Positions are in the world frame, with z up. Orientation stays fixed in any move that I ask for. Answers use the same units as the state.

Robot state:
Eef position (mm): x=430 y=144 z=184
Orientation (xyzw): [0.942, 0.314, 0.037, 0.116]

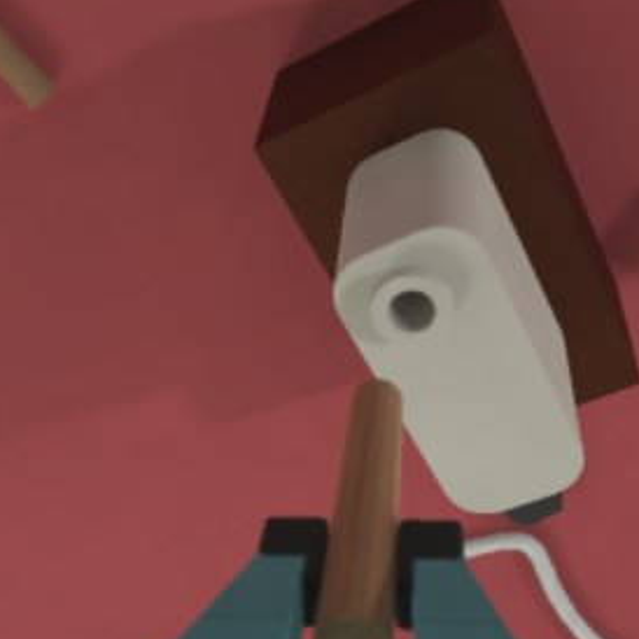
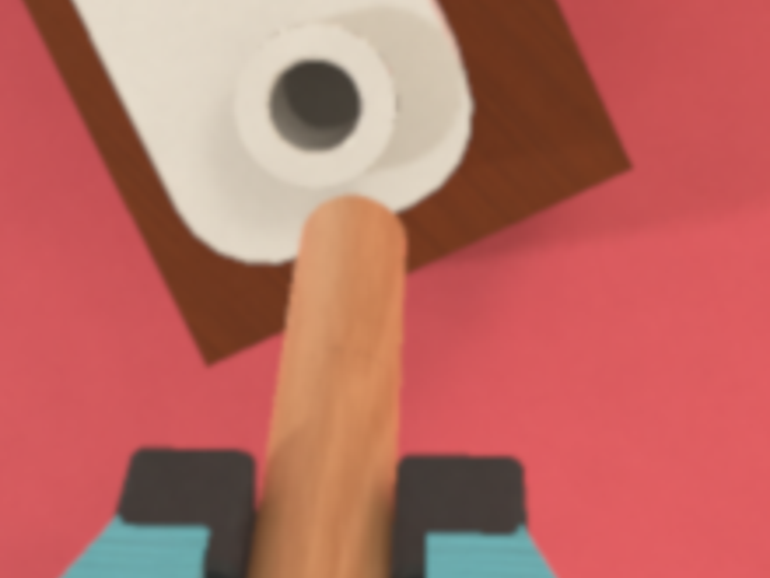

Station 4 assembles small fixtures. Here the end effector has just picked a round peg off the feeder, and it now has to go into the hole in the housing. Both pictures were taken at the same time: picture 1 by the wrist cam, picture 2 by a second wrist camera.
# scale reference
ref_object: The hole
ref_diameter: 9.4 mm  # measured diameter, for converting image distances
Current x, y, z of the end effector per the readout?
x=430 y=144 z=184

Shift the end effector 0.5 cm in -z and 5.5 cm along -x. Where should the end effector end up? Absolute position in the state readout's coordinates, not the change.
x=375 y=144 z=179

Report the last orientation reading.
[0.942, 0.314, 0.037, 0.116]
